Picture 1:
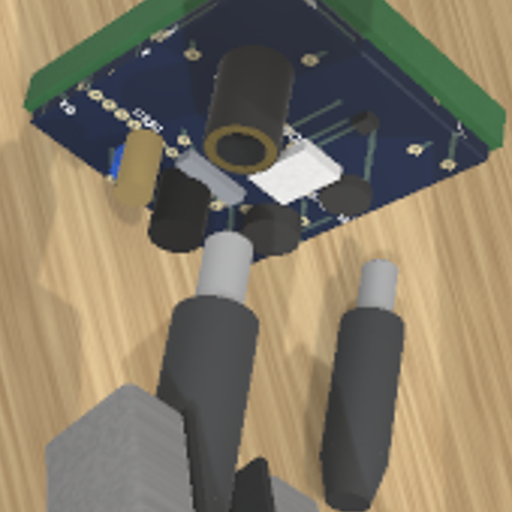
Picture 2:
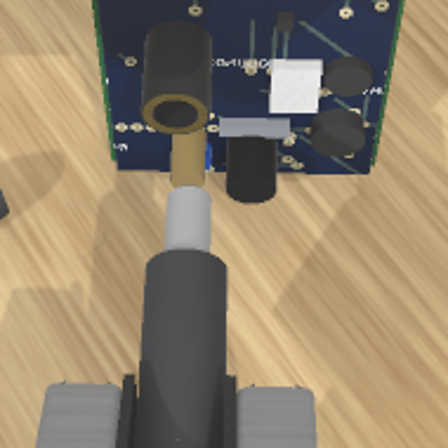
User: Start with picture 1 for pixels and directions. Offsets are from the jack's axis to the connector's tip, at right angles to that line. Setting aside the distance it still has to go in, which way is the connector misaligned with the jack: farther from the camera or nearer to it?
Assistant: Farther

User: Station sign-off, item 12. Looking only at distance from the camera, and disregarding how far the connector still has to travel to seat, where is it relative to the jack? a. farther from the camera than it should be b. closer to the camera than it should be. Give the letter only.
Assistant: a

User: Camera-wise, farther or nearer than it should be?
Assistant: Farther

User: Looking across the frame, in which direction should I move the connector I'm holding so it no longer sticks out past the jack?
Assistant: To the left.
